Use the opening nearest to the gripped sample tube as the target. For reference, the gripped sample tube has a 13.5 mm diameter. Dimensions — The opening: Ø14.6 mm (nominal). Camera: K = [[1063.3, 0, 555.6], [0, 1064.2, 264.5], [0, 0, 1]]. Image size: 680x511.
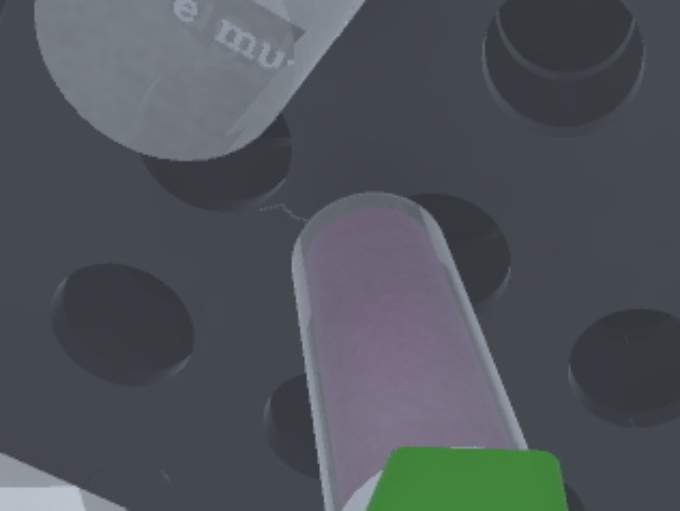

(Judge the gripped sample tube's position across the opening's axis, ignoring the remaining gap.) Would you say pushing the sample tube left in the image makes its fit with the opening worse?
Yes
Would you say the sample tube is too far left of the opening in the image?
Yes
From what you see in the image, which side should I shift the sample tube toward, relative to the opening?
The right
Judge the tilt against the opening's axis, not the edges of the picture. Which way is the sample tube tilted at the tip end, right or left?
Left
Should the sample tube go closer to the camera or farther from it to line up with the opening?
Farther
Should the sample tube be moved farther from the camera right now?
Yes
